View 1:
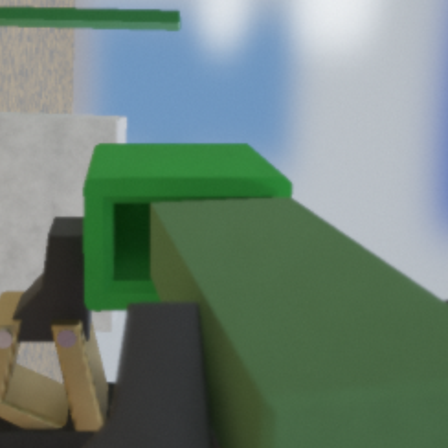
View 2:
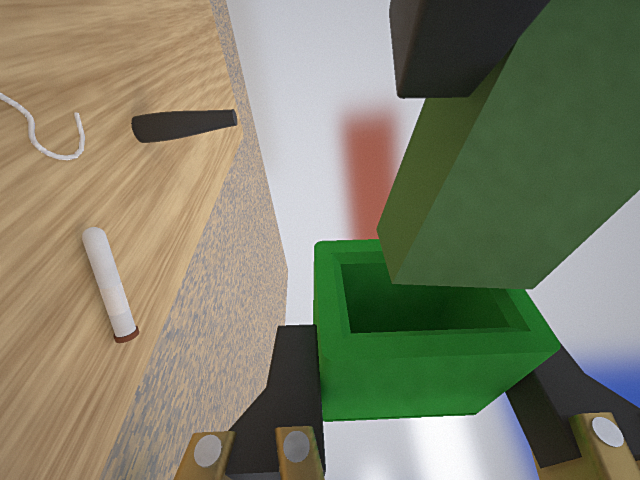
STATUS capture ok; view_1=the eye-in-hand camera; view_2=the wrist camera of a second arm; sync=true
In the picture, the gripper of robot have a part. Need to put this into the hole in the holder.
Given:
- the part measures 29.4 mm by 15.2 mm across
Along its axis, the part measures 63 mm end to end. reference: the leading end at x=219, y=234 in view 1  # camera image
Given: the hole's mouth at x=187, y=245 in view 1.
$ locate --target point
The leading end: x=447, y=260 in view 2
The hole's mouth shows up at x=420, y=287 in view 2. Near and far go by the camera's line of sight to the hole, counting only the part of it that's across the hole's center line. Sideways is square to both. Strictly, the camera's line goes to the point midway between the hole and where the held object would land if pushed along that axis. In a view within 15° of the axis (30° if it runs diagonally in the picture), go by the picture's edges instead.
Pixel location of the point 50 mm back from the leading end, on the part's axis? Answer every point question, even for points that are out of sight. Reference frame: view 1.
x=340, y=378

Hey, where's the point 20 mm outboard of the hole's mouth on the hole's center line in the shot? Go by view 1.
x=199, y=286

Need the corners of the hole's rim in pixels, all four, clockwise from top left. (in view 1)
x=112, y=205, x=263, y=205, x=259, y=283, x=112, y=285

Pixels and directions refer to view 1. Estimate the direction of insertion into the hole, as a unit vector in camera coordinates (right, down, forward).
[-0.03, -0.18, 0.98]

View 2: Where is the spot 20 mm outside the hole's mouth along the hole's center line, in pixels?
x=450, y=216

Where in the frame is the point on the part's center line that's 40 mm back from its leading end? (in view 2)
x=590, y=47

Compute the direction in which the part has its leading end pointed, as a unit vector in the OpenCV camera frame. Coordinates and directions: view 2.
[-0.12, 0.71, 0.70]

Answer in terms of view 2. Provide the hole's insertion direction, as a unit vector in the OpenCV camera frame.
[0.01, 0.71, 0.70]

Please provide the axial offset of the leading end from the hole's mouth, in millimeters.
4.0 mm

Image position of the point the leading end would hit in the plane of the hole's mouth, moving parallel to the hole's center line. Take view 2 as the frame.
x=442, y=272

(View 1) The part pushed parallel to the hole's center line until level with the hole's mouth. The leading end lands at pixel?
x=216, y=227

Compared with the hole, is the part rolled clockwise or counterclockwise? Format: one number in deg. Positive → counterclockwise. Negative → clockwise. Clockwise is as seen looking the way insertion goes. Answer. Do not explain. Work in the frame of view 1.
0

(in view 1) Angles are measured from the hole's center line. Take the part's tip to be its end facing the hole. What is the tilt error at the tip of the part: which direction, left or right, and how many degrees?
Left, 7°

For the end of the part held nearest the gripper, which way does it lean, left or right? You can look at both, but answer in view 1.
right

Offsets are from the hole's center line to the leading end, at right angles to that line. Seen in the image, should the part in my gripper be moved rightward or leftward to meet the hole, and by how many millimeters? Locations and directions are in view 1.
Leftward, 7.3 mm

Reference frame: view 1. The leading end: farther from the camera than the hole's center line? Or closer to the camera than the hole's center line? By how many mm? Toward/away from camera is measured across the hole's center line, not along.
Closer, 1.4 mm

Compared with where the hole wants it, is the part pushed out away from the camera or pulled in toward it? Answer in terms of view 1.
Pulled in

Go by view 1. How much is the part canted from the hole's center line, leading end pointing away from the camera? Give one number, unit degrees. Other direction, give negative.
-3

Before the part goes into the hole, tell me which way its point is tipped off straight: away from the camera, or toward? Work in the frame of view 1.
Toward

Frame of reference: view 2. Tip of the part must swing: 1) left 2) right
2

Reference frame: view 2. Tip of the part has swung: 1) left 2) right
1
